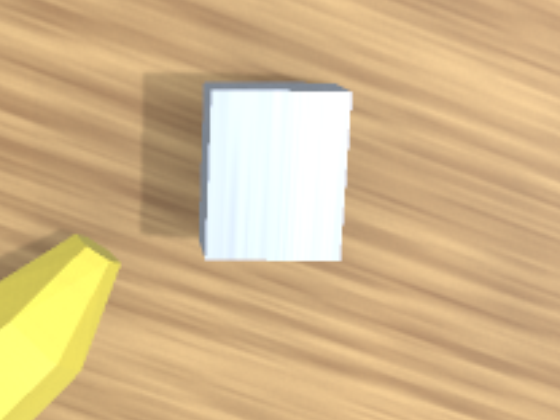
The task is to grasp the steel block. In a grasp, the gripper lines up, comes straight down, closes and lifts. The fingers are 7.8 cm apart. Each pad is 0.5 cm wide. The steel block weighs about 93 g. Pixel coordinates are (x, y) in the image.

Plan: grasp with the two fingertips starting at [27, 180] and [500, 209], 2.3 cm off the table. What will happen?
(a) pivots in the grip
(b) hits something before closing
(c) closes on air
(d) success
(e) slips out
c
